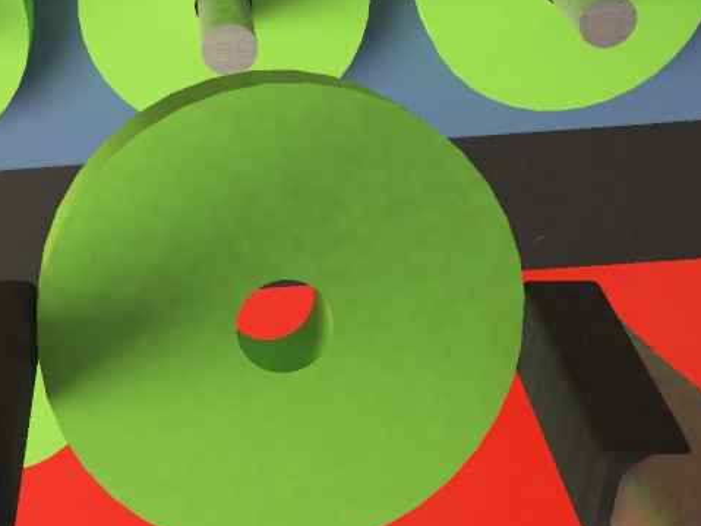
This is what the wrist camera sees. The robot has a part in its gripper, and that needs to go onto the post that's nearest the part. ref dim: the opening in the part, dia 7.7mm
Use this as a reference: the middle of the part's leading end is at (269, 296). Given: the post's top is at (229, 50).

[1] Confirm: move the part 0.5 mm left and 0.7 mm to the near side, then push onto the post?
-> Not yet. Swing the part's tail end 7° left and 15° to the far side, pivoting on its leading end. Then make that move, and slide it straight on.
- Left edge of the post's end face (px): (201, 54)
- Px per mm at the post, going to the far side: 7.5
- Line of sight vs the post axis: 24°
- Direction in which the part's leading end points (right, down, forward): [-0.08, -0.18, 0.98]
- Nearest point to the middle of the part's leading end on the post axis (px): (261, 289)
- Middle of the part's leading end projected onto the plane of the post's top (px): (234, 55)
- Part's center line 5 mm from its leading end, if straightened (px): (274, 332)
